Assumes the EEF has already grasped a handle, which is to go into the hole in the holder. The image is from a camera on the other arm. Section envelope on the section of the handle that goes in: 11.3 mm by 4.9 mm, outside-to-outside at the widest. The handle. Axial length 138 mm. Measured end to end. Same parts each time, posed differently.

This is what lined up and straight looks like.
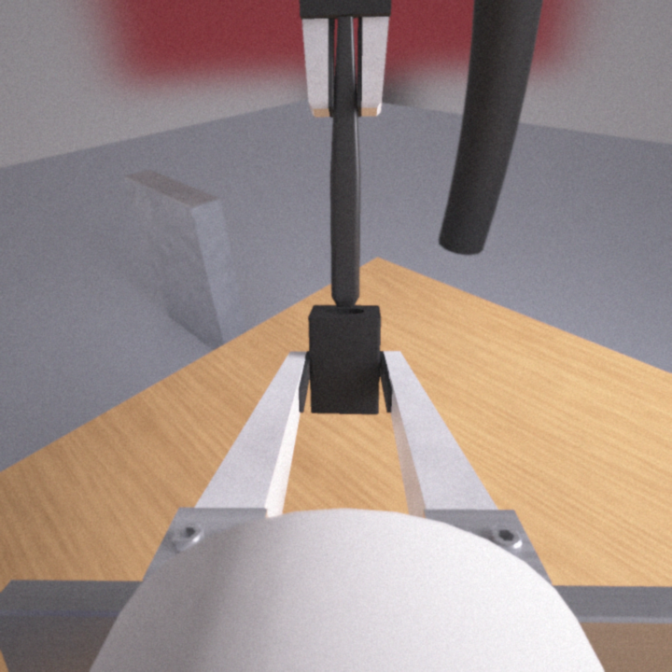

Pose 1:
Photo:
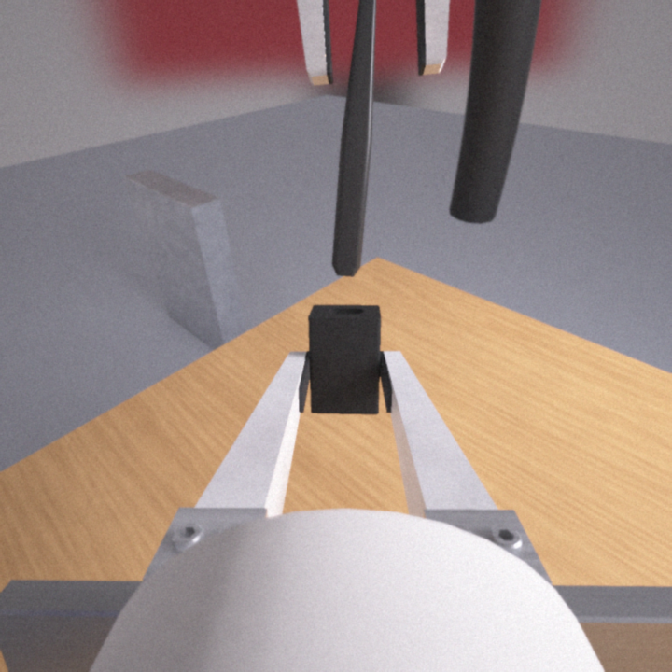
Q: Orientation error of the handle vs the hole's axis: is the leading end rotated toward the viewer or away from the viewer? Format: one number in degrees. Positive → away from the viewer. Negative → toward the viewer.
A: -3
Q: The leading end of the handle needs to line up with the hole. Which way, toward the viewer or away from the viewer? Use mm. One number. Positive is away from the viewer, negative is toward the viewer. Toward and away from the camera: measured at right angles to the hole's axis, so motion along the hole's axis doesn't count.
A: 0.4
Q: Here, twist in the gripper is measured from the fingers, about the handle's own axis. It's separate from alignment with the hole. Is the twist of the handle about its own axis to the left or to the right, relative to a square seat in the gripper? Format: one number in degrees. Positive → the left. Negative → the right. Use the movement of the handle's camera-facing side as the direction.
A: 0
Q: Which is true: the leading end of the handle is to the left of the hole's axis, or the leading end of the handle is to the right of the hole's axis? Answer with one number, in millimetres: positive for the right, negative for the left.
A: 0.0
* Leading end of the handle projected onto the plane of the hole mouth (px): [345, 311]

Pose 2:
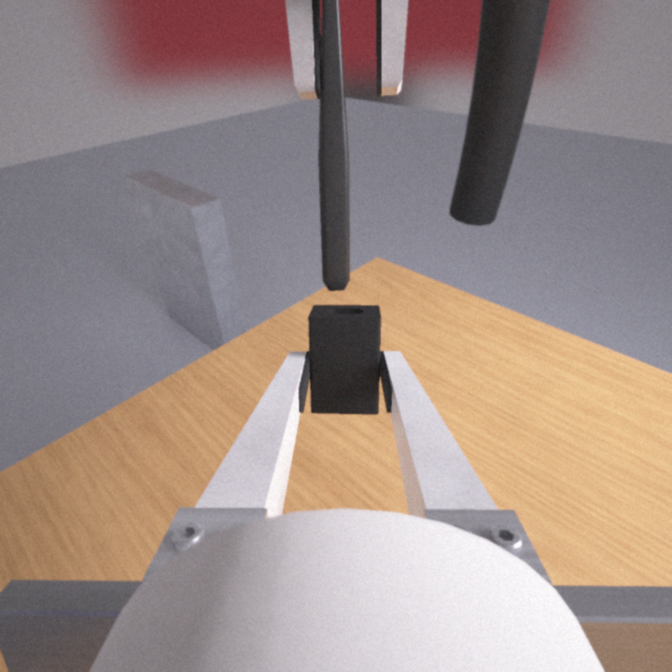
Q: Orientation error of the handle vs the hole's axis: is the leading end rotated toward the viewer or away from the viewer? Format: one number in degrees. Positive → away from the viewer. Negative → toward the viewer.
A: 6
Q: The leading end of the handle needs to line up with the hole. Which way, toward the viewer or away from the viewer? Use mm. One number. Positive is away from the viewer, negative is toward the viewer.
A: -5.2
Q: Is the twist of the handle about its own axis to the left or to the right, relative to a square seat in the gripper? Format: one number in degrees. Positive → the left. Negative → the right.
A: -11
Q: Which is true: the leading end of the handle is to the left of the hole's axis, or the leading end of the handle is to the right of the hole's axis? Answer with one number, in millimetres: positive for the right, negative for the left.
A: -3.5
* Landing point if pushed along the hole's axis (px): [336, 308]

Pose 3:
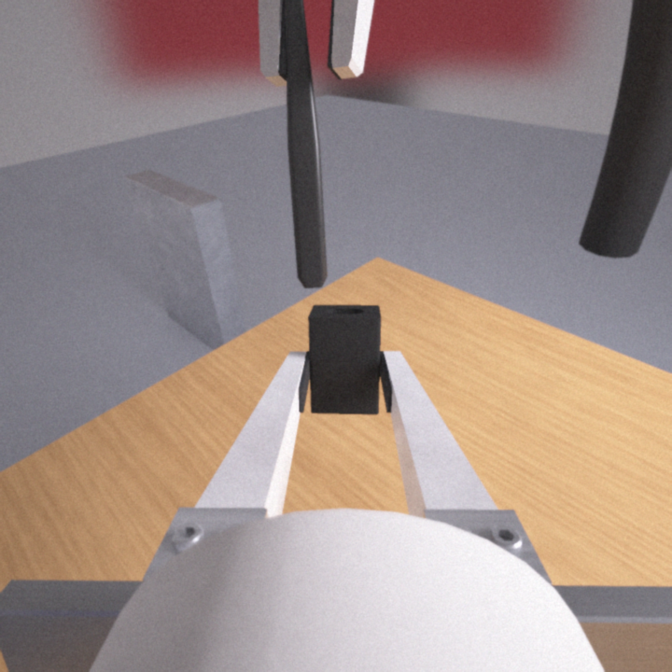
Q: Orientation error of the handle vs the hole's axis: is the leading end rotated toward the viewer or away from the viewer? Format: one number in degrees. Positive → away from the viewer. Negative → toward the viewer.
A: -2
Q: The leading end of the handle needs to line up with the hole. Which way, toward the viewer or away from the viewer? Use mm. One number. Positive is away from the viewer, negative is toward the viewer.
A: 8.0
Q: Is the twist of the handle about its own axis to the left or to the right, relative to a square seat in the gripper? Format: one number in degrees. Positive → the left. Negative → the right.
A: -22
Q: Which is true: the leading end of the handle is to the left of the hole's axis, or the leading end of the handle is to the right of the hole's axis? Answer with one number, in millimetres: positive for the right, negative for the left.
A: -12.4
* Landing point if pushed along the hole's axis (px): [313, 316]

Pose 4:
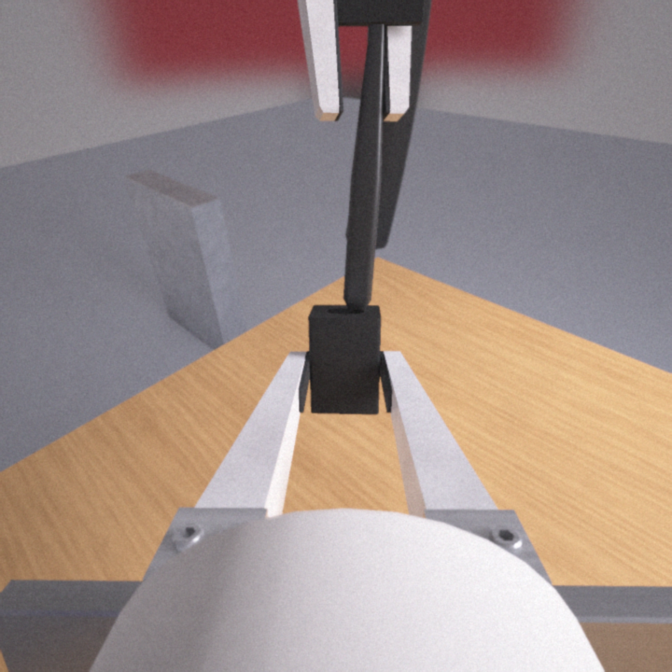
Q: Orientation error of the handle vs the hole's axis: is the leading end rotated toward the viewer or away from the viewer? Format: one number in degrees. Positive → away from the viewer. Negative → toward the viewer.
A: -2
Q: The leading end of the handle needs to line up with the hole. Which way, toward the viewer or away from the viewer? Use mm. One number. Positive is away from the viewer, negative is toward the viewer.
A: 0.3
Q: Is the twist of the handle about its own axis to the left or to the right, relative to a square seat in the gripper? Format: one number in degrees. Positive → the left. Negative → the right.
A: 23
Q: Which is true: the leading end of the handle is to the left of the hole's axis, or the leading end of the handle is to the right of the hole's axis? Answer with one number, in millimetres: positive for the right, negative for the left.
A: 4.4
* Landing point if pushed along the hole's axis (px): [356, 311]

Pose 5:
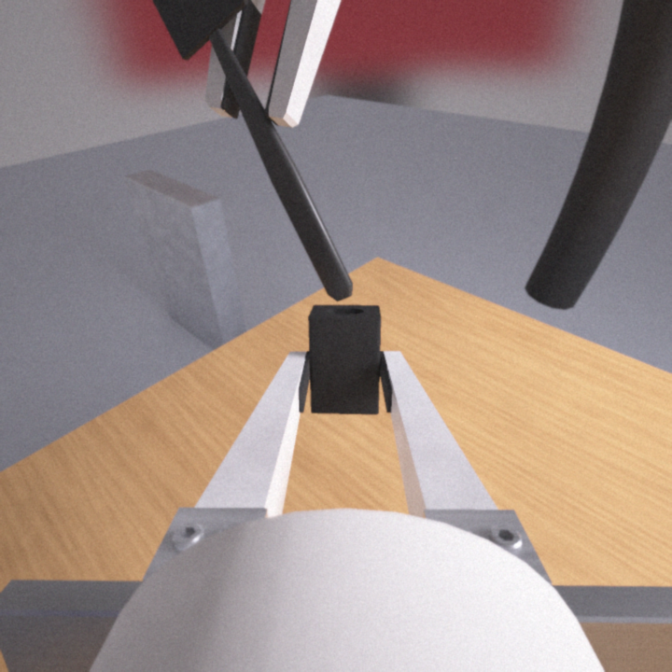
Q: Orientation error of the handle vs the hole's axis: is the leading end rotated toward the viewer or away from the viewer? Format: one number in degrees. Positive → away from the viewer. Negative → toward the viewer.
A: -2
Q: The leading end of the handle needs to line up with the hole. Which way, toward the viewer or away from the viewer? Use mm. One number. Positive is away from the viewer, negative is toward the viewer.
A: 6.8
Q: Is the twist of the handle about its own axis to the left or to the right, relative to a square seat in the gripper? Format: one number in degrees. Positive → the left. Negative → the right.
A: -2
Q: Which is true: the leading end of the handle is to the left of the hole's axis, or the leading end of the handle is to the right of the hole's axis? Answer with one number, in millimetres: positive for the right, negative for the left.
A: -0.3
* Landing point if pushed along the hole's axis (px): [344, 315]

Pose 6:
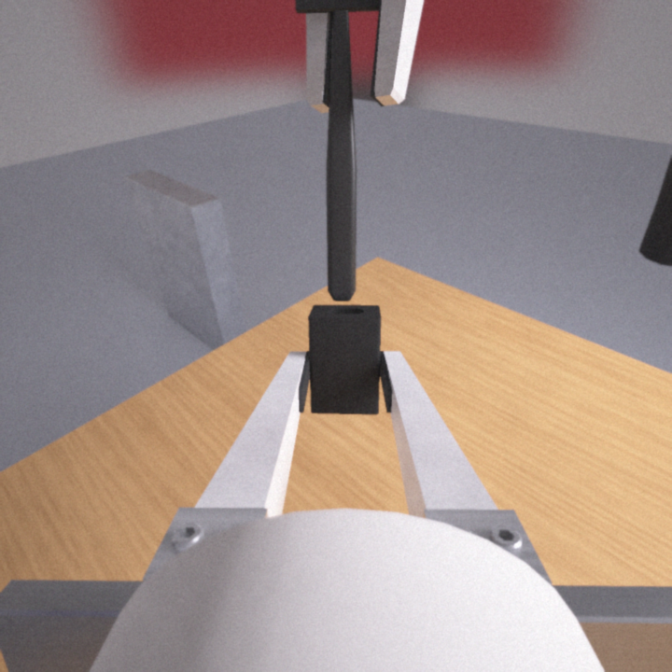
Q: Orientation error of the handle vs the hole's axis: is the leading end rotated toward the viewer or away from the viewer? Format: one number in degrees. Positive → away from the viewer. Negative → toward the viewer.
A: 0
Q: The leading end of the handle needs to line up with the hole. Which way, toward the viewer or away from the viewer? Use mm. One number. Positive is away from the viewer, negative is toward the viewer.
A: -1.0
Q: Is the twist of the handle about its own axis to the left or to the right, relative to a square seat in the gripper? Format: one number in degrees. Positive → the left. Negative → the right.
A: -27
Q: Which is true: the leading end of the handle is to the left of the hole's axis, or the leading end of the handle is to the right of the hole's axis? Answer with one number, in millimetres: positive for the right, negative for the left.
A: -1.5
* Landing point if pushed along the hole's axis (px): [341, 310]
